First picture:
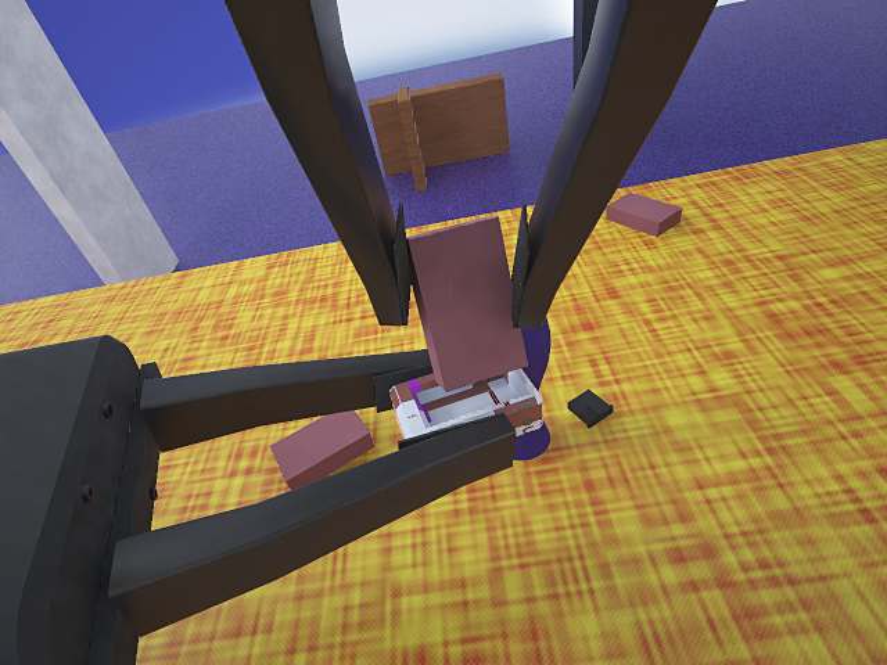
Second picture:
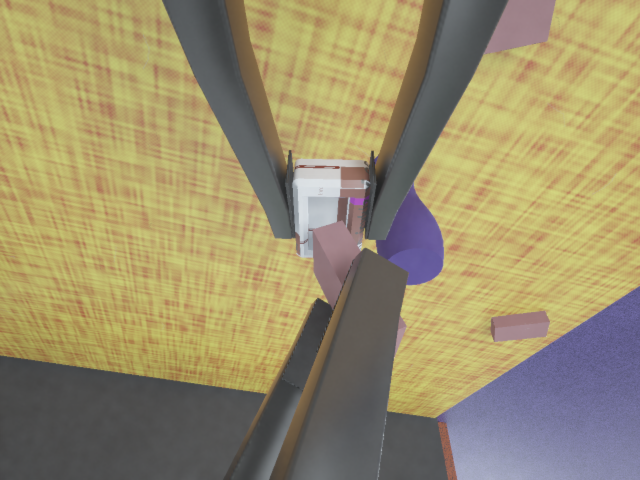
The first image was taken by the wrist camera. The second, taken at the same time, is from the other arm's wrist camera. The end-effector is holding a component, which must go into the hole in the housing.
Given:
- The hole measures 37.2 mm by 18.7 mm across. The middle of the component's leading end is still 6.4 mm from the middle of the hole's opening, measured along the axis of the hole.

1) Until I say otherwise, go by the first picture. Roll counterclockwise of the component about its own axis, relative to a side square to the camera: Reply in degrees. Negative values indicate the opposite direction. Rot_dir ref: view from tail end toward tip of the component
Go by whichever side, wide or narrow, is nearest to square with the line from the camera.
15
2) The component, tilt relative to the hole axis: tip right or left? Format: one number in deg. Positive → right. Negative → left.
6
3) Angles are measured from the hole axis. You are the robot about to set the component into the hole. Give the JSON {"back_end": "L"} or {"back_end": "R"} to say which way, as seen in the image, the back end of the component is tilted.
{"back_end": "L"}
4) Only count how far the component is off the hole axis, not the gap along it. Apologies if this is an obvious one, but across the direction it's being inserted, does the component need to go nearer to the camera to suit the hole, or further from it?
nearer
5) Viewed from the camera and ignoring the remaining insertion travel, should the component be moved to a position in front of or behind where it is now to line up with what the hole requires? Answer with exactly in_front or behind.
in_front
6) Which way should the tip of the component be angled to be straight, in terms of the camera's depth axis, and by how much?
Away from the camera, 23°
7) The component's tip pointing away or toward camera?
toward
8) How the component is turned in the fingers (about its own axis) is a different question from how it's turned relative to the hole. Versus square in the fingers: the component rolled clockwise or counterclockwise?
counterclockwise
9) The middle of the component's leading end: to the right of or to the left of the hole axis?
right
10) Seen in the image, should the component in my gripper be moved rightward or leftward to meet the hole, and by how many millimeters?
Leftward, 6 mm
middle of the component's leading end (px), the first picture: (481, 374)
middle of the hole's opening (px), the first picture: (468, 390)
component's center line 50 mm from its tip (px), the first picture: (451, 243)
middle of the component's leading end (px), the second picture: (326, 247)
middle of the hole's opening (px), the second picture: (327, 229)
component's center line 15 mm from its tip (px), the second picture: (339, 271)
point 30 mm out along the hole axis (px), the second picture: (326, 281)
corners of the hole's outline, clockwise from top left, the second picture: (306, 199), (350, 200), (344, 254), (307, 253)
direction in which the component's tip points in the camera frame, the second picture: [-0.37, -0.71, 0.60]
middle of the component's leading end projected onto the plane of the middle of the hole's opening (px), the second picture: (326, 237)
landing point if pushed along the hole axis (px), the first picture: (482, 386)
